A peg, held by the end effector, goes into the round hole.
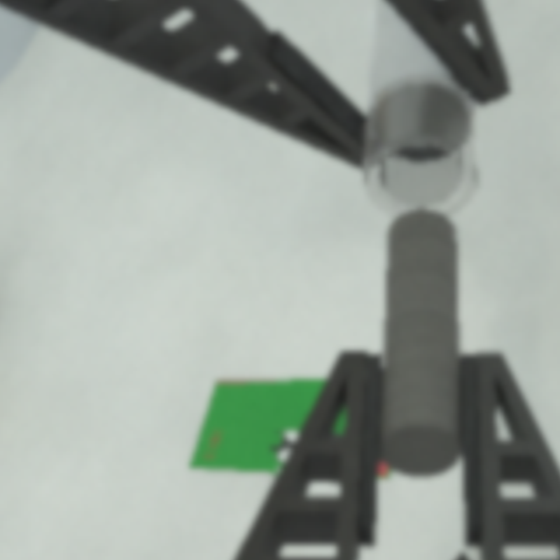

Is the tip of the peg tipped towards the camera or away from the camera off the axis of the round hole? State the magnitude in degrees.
3° away
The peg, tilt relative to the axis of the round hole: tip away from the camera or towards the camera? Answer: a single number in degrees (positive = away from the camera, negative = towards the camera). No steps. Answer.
3
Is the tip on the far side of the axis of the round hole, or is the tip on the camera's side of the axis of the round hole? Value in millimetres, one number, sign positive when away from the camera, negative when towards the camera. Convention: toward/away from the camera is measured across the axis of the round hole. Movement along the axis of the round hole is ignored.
4.4
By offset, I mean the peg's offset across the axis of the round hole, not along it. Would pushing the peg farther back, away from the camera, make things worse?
Yes
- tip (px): [422, 236]
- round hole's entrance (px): [421, 180]
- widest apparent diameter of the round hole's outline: 81 px
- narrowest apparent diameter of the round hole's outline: 62 px
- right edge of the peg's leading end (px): [457, 236]
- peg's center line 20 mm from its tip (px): [421, 331]
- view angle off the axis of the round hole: 41°
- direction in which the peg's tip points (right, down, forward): [0.01, -0.75, 0.66]
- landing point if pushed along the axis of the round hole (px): [422, 203]
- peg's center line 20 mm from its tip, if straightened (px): [422, 336]
